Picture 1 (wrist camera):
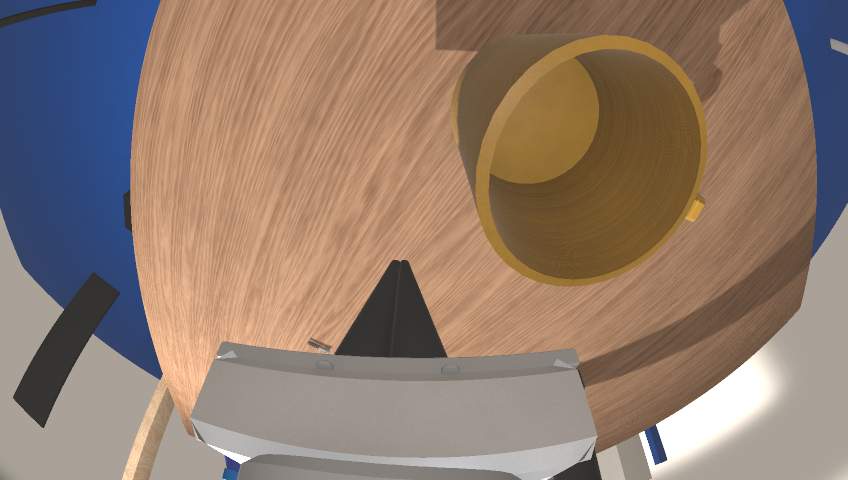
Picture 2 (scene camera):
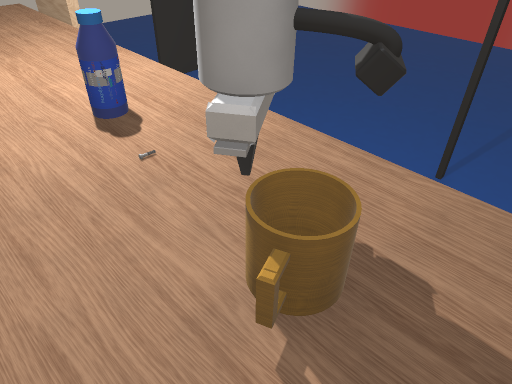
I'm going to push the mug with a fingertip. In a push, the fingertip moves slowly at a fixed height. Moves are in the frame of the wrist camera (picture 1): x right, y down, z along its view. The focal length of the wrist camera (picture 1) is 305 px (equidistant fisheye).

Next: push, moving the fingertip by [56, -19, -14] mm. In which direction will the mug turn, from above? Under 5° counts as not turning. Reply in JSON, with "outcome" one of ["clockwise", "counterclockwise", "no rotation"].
{"outcome": "counterclockwise"}

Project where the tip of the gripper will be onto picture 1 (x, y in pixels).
[539, 219]

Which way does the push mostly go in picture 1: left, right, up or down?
right

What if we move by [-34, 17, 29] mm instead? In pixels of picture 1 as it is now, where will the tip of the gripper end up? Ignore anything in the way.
[341, 291]

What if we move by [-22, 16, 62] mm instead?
[373, 281]

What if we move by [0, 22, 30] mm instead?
[405, 302]

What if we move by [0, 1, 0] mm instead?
[400, 268]

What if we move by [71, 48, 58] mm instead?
[517, 330]

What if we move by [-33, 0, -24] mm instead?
[305, 270]

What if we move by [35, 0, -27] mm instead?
[496, 272]
